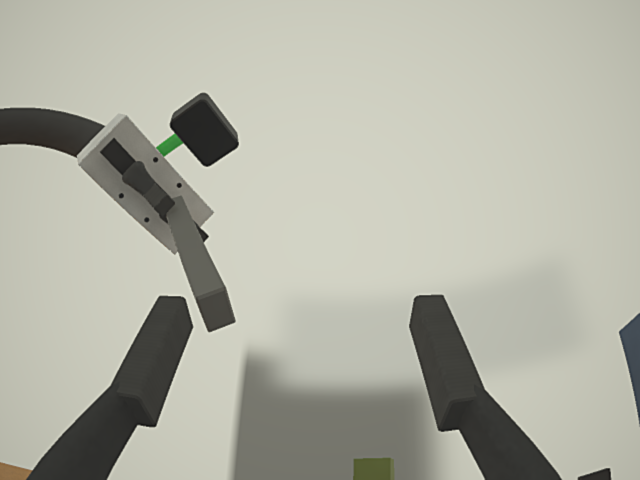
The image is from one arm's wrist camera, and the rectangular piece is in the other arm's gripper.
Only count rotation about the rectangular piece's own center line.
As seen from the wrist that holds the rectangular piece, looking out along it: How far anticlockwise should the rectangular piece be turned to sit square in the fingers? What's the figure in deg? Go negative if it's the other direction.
-27.1
